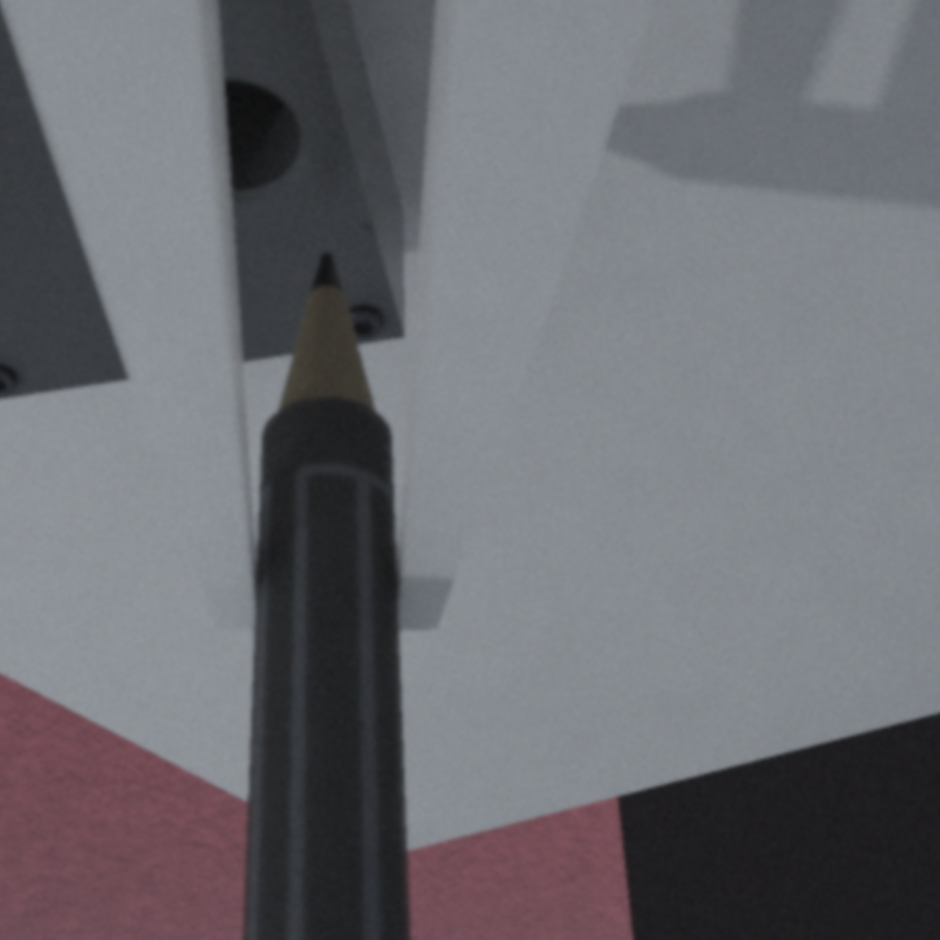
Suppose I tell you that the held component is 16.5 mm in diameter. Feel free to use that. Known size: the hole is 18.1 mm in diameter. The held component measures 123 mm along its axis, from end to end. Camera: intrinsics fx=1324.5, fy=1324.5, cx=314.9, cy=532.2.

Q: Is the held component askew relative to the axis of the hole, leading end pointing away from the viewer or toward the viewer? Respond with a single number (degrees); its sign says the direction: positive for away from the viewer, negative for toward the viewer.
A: 0
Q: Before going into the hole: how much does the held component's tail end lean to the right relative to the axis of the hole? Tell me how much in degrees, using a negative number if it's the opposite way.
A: 1
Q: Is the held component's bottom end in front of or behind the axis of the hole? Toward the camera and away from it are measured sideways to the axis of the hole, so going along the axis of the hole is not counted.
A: behind
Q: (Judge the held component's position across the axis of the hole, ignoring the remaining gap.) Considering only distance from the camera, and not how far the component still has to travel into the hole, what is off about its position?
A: It is too far from the camera
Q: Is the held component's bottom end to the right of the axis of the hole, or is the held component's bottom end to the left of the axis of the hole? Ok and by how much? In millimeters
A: 14 mm right
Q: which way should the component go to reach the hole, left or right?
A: left
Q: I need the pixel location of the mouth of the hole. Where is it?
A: [233, 142]
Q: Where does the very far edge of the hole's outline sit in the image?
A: [231, 195]
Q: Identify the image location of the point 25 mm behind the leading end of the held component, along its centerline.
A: [326, 391]
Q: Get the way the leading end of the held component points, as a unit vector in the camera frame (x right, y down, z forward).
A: [0.01, -0.82, 0.58]
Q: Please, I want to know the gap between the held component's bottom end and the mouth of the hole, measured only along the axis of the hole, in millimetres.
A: 7
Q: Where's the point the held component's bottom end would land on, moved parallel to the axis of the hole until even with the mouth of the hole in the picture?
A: [328, 222]
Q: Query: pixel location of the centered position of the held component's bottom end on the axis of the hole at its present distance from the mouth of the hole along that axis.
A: [229, 177]
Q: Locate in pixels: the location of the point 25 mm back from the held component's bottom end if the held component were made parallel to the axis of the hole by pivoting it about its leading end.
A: [321, 391]
